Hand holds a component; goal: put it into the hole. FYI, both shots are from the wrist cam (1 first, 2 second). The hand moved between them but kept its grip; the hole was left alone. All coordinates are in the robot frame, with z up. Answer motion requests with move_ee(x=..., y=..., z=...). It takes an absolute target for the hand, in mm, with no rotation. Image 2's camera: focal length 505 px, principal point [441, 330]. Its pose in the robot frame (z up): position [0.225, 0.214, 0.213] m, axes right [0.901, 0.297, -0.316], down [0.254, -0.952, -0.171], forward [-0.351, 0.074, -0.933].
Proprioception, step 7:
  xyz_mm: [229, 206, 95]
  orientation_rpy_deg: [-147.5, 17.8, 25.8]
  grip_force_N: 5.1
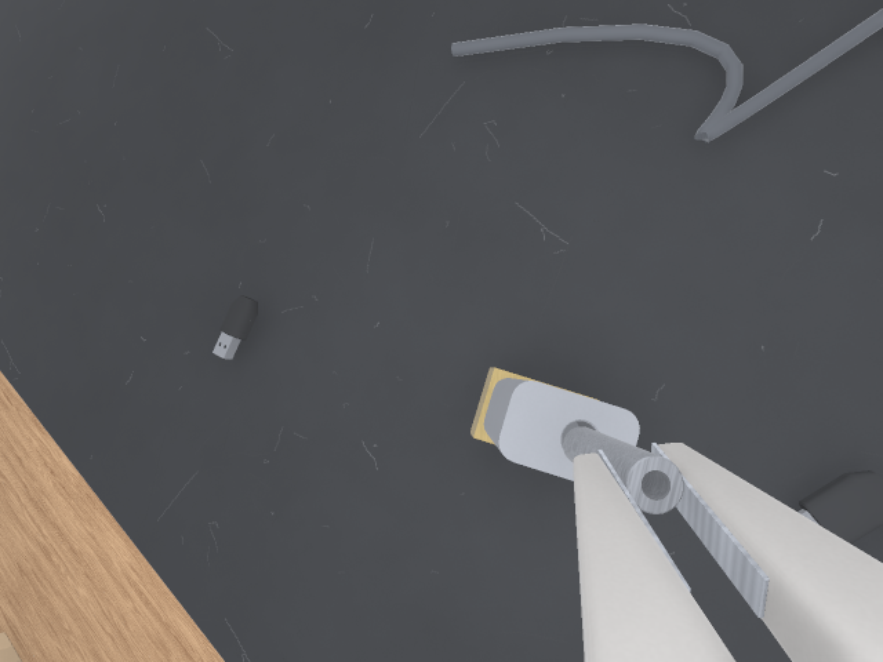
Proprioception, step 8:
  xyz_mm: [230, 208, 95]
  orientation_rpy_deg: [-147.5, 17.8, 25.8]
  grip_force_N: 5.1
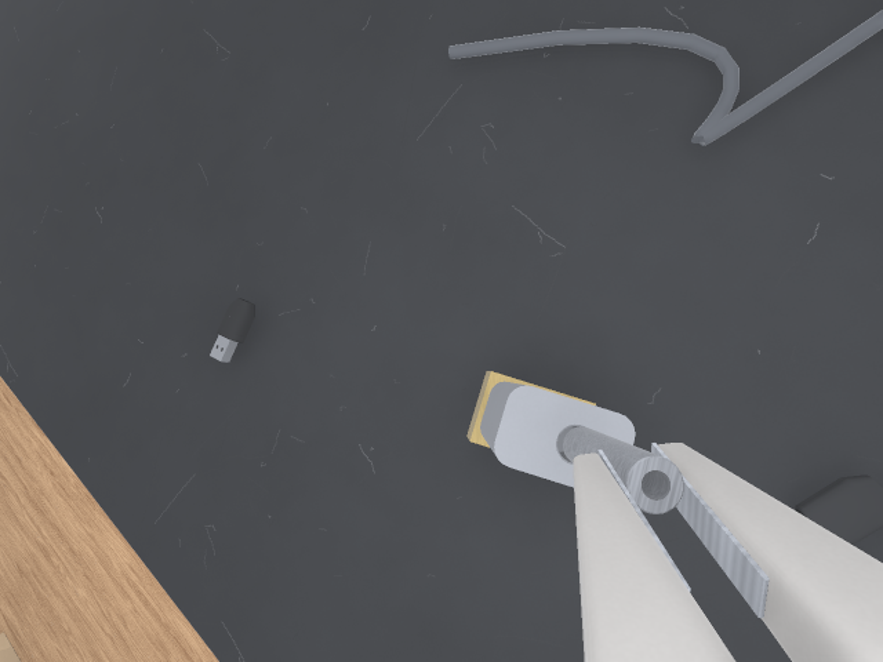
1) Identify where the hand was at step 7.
[229, 206, 95]

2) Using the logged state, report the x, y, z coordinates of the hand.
[230, 208, 95]

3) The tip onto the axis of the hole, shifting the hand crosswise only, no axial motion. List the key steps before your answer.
Now at [230, 208, 95]
Move by [1, -1, 0]
x: 230 + 1 = 231
y: 208 - 1 = 207
z: 95 + 0 = 95
Answer: move_ee(x=231, y=207, z=95)
